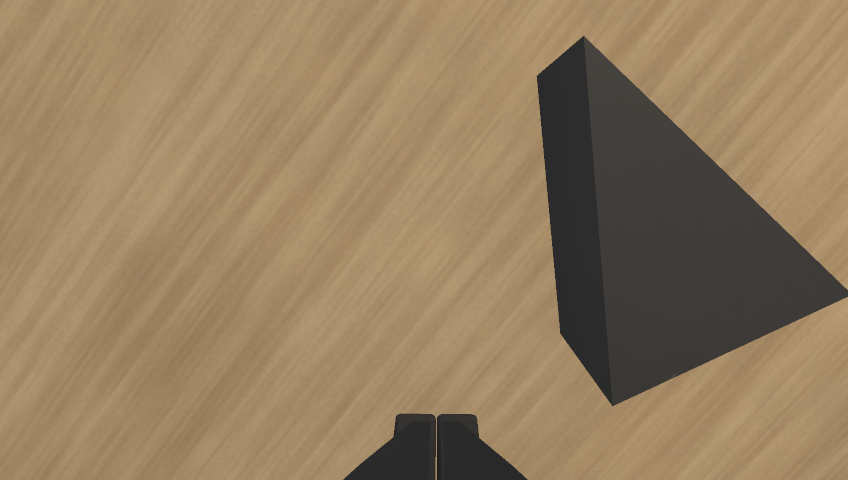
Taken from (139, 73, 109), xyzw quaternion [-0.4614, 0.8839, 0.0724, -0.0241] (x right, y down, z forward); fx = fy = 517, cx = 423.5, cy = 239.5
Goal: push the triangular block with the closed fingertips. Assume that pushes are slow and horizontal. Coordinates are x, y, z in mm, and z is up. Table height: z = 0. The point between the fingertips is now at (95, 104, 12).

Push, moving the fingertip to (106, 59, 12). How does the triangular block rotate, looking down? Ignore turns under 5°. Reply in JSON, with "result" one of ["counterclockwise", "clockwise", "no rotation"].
{"result": "counterclockwise"}
